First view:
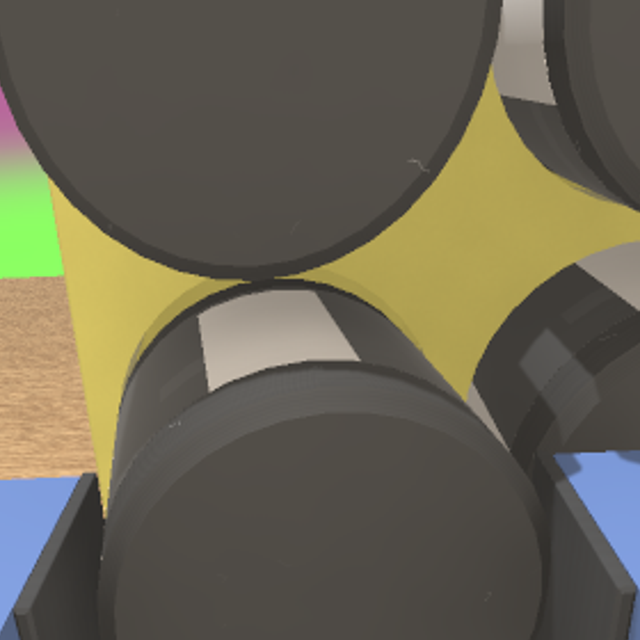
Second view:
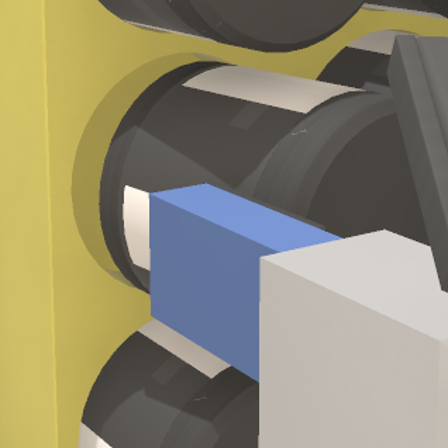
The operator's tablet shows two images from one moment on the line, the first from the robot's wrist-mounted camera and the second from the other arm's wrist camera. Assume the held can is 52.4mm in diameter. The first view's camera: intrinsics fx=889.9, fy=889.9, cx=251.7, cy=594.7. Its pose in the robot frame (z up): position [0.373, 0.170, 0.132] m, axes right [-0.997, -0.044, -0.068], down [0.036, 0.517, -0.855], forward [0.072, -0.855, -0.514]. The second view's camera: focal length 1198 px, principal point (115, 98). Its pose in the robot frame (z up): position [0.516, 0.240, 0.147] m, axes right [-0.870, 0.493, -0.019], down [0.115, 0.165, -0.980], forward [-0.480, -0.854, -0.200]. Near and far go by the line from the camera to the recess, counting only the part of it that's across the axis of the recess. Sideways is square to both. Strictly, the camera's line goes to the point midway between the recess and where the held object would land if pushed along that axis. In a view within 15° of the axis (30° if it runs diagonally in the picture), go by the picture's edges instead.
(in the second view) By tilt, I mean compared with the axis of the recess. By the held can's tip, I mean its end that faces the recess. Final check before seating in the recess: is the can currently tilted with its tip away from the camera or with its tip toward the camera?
It is tilted with its tip 7° toward the camera.
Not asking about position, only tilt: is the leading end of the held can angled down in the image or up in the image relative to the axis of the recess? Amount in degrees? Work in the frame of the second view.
Down, 3 degrees
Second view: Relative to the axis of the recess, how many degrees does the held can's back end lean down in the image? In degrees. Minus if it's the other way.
-3
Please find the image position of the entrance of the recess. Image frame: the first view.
(277, 428)
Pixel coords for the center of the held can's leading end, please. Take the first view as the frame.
(276, 439)
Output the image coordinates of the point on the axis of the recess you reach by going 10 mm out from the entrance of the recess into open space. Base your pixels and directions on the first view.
(276, 451)
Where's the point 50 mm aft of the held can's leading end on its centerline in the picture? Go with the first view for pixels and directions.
(323, 594)
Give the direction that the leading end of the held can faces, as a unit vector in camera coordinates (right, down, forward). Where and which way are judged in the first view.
[-0.09, -0.51, 0.85]
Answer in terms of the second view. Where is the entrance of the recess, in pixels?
(180, 173)
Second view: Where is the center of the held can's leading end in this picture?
(191, 179)
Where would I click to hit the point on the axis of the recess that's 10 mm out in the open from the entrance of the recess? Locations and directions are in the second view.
(205, 184)
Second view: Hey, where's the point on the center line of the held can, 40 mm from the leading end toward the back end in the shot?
(328, 223)
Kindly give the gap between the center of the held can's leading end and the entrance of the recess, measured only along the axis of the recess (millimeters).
4.6 mm
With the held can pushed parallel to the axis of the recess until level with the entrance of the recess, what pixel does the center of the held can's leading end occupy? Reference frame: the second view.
(179, 174)
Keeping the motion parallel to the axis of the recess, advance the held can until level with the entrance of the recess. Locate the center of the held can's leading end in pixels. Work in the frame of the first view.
(276, 429)
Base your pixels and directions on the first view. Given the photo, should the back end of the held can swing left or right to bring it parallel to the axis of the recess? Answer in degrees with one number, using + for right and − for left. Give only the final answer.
-8
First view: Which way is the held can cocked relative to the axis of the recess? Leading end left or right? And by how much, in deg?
Left, 8 degrees
